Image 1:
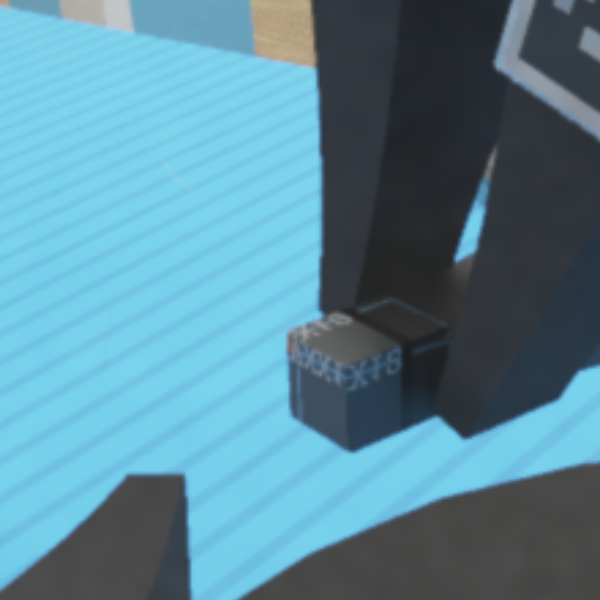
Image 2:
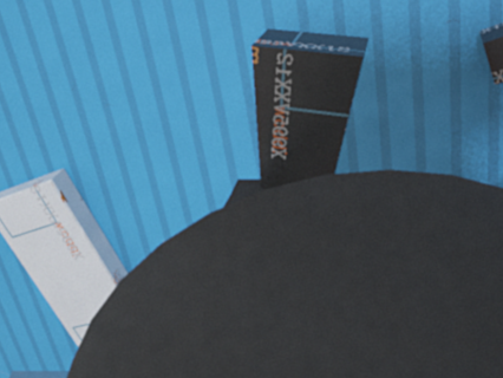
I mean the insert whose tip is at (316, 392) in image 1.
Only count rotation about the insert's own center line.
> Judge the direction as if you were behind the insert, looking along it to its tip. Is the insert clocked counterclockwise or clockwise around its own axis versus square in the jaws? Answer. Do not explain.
Clockwise
